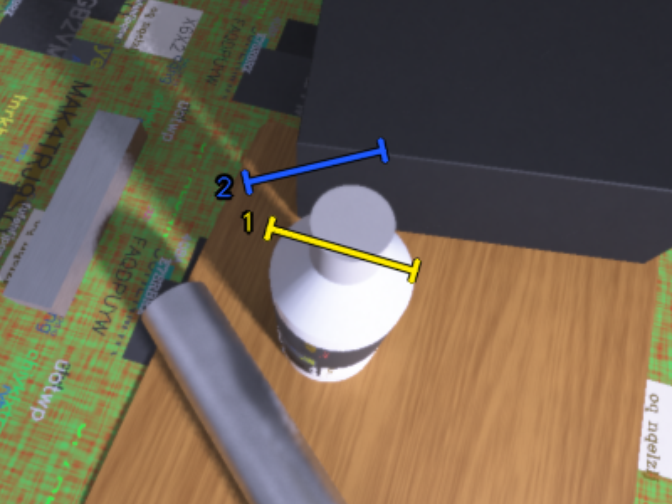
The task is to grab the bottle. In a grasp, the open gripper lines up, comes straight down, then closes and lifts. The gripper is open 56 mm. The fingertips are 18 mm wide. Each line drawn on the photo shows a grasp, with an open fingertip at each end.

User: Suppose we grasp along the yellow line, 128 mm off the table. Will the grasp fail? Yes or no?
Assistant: No
